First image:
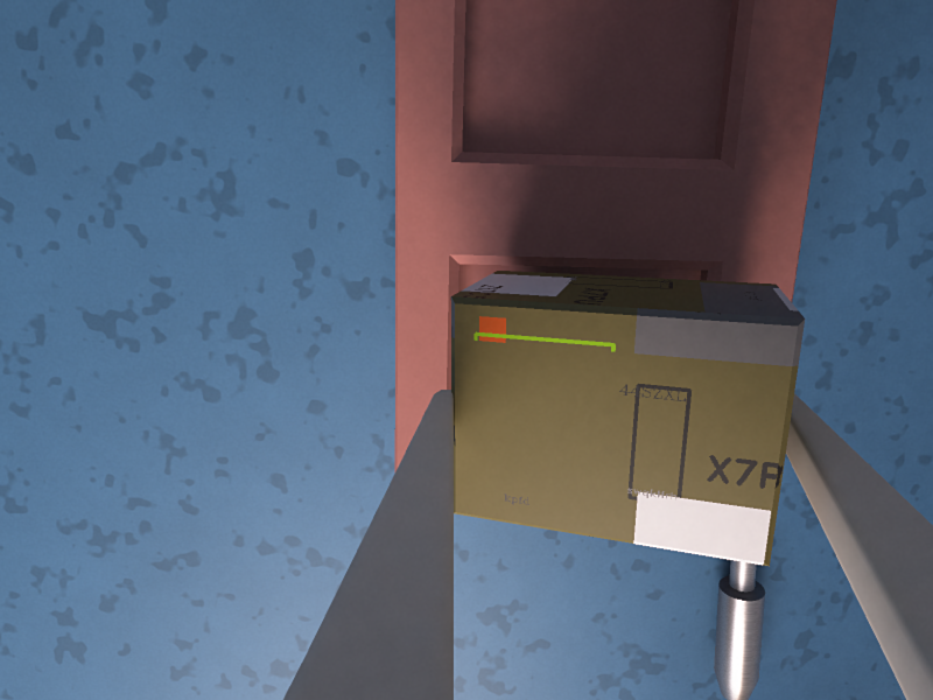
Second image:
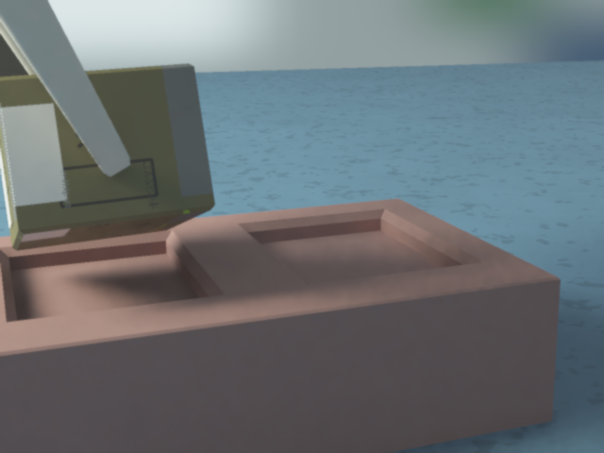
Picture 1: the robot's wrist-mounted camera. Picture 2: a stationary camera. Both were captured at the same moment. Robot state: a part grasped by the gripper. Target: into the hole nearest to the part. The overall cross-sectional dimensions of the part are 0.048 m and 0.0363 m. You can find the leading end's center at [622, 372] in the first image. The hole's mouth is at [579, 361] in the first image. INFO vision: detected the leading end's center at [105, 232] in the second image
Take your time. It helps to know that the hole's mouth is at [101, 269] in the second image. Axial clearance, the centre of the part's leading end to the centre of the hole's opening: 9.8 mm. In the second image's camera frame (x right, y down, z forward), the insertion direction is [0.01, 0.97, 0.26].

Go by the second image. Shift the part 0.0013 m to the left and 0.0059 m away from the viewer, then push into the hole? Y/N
No. Tilt the part's back end 4° to the right and 18° toward the viewer, pivoting on its leading end. Then make that move, and slide it straight in.

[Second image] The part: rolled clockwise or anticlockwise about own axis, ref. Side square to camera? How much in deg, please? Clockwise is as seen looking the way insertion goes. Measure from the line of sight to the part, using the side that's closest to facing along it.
7° anticlockwise

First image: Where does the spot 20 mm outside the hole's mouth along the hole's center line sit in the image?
[601, 392]

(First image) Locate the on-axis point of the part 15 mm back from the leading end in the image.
[614, 399]

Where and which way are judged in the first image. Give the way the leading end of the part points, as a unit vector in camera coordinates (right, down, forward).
[0.30, -0.25, 0.92]

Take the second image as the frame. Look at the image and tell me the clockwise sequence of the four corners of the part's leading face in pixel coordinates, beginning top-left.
[24, 234], [210, 210], [166, 230], [16, 250]

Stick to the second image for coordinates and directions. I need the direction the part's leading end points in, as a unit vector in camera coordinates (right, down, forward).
[0.15, 0.99, -0.04]

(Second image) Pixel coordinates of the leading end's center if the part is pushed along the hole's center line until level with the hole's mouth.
[108, 276]

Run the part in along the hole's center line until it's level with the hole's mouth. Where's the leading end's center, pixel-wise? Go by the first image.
[609, 359]
